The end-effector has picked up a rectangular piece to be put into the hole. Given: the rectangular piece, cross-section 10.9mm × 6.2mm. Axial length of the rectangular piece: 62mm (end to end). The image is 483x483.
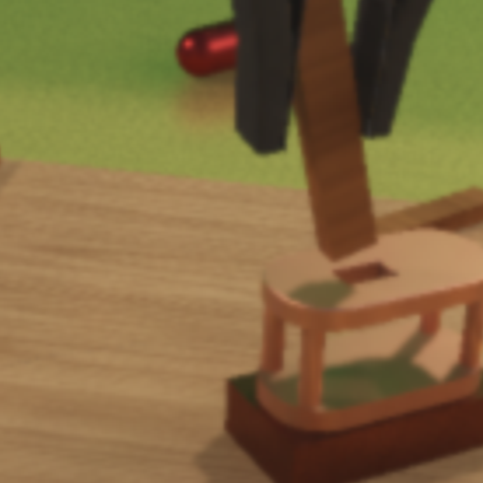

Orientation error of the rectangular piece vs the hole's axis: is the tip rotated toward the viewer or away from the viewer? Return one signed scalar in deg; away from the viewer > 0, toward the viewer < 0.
8

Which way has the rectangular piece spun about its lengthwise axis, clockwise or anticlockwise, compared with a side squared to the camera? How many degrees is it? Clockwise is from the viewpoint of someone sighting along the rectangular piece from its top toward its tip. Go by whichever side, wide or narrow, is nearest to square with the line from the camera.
Hard to tell from this view: somewhere between 15° anticlockwise and 46° anticlockwise. I'd look again from closer, or from another side.

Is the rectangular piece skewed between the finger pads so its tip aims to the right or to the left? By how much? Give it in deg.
14° right

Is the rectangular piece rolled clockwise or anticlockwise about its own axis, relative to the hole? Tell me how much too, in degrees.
Hard to tell from this view: probably between 27° clockwise and 5° anticlockwise. I'd look again from closer, or from another side.

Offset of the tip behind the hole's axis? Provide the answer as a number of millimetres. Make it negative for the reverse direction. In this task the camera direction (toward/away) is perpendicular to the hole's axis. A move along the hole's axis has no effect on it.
-1.9

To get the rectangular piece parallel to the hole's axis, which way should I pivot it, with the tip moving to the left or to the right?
Left

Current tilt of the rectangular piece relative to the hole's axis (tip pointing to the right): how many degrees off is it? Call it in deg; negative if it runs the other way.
12

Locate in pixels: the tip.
(348, 249)

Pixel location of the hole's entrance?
(364, 272)

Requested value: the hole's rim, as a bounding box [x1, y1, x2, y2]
[329, 259, 398, 285]

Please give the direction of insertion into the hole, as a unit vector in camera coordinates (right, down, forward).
[-0.06, 0.84, 0.54]

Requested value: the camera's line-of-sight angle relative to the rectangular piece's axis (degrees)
57

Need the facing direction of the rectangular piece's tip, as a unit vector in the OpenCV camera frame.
[0.16, 0.75, 0.64]
